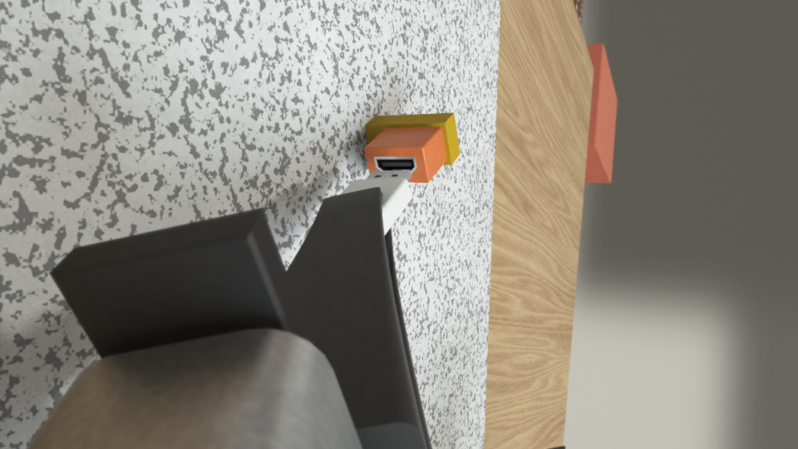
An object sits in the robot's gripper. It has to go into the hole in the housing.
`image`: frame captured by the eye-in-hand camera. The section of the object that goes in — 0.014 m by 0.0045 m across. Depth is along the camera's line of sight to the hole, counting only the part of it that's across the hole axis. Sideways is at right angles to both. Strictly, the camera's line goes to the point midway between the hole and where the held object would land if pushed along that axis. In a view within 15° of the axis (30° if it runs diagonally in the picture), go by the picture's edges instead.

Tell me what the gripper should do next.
Tilt the object's rear end 2 degrees to the left, pivoting on its tip. Turn it 2 degrees clockwise, as seen from its rear end. Shift the object 2 mm to the left and 3 mm further from the camera. Then push it straight in.

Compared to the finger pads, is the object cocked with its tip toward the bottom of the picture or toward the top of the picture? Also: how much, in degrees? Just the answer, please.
2 degrees up
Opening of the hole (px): (395,165)
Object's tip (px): (393,175)
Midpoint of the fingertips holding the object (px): (358,212)
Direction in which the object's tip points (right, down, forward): [0.38, -0.54, 0.75]
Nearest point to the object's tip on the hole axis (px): (385,176)
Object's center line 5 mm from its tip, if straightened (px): (386,182)
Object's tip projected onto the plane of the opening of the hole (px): (403,164)
